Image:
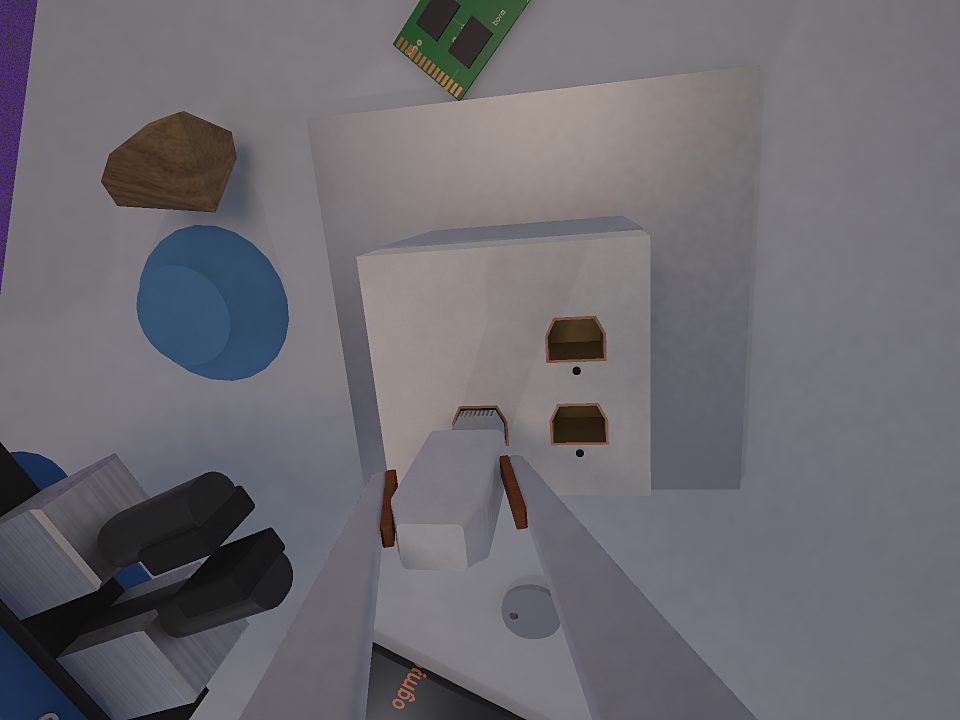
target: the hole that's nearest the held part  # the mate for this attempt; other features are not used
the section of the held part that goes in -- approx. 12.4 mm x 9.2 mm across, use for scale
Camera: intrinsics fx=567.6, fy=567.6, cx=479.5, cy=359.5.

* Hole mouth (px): (479, 426)
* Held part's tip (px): (480, 427)
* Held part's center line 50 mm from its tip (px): (432, 545)
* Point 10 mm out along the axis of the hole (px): (473, 442)
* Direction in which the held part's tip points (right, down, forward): [0.16, -0.29, 0.94]
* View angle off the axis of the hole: 25°
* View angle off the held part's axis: 25°
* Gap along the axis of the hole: 0.2 mm
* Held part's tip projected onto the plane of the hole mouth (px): (480, 426)
